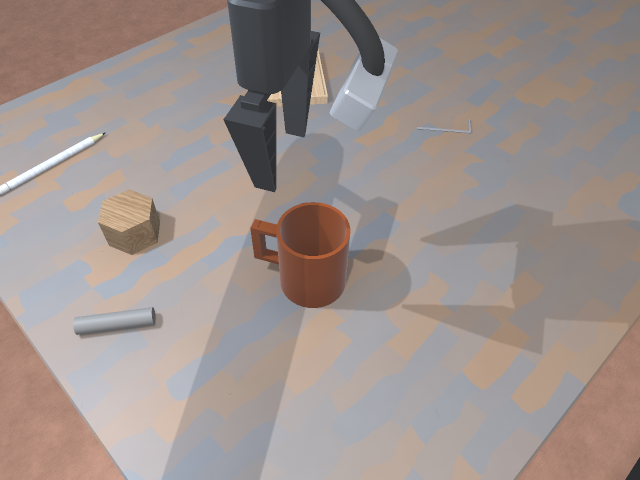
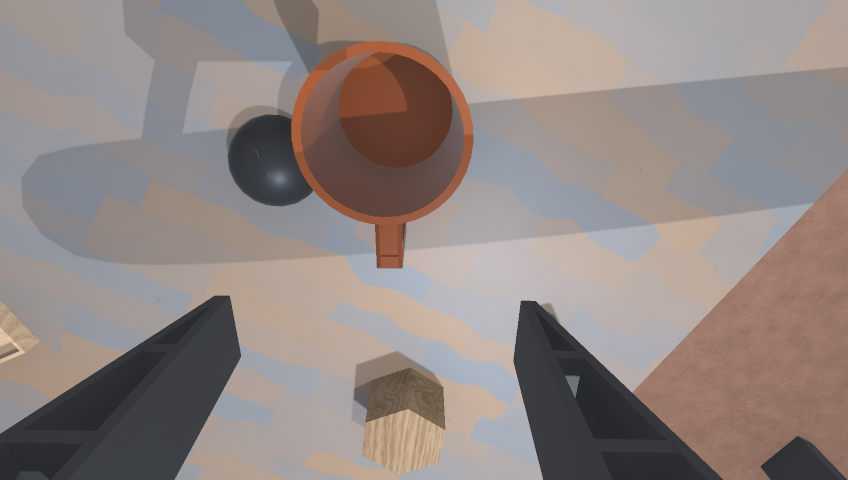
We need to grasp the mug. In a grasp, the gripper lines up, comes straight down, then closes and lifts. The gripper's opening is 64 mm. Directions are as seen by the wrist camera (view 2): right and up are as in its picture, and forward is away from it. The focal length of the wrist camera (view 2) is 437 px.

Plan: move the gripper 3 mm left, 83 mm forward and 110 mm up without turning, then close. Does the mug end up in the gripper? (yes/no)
no

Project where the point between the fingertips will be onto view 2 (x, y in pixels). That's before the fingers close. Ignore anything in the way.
[391, 25]

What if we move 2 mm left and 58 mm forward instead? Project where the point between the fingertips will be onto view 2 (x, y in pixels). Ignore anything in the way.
[387, 296]

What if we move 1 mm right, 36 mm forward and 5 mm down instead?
[393, 321]

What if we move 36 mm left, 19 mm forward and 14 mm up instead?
[250, 262]

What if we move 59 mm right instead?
[634, 329]
